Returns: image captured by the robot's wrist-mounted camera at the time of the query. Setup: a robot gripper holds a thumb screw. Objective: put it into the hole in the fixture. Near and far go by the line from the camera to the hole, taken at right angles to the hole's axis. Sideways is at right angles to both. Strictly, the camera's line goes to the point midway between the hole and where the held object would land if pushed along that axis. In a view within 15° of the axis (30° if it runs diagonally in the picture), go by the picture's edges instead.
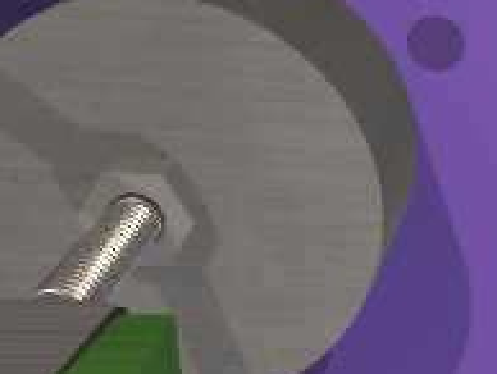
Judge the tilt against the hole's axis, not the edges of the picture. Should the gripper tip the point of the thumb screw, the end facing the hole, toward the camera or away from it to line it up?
Toward the camera
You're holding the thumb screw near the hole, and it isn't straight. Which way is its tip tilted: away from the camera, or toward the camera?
away
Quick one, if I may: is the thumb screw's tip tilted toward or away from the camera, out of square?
Away
